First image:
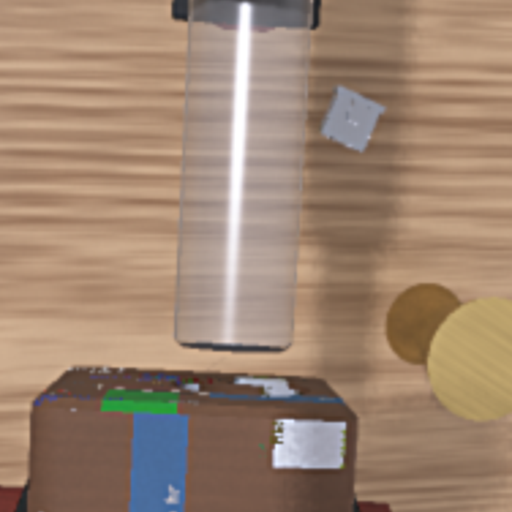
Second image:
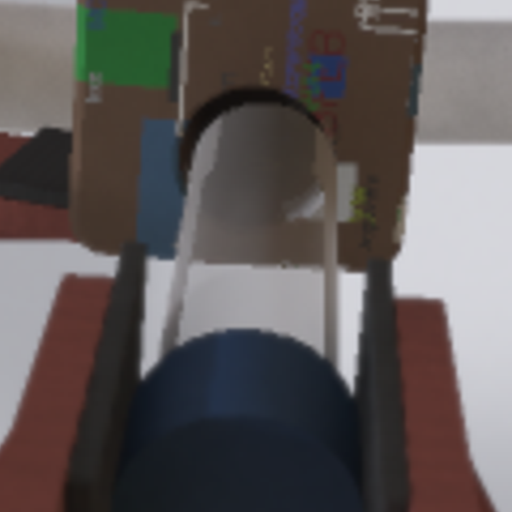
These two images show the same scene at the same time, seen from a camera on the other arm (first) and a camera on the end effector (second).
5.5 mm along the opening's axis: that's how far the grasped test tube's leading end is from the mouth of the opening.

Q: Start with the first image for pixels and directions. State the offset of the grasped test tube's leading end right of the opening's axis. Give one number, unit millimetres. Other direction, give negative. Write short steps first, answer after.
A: Tip at (232, 347), opening at (241, 386)
Gap along the axis ≈ 5.5 mm
Pushed straight in, it lands at (230, 385)
Its miss has a component of 10.3 px left
Scale that way ≈ 6.97 px/mm
Offset = 10.3 / 6.97 = 1.5 mm
Final answer: -1.5

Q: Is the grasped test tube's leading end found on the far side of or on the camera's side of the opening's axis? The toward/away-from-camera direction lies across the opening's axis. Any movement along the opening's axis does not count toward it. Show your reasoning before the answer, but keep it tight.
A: The first image: tip at (232, 347), opening at (241, 386)
The second image: tip at (264, 167), opening at (254, 160)
Let g be the gap along the axis, d the offset away from the first image's camera, and s the offset to the right in the first image
s ≈ -1.5 mm
In the first image it looks 5.6 mm out along the axis: 0.99 g + 0.12 d = 5.6
In the second image it looks 1.2 mm across the axis (right is positive): 1.0 d - 0.02 s = 1.2
Solving: g = 5.5 mm, d = 1.2 mm
Final answer: far side
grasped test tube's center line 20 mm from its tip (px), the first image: (240, 207)
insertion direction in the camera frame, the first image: [-0.06, 0.99, 0.10]
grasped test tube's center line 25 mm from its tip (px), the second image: (257, 256)
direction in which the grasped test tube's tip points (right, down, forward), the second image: [-0.05, -0.34, 0.94]
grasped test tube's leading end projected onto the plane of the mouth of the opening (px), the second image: (265, 150)

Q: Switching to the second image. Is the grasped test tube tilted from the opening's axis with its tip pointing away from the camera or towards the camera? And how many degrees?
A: 0°
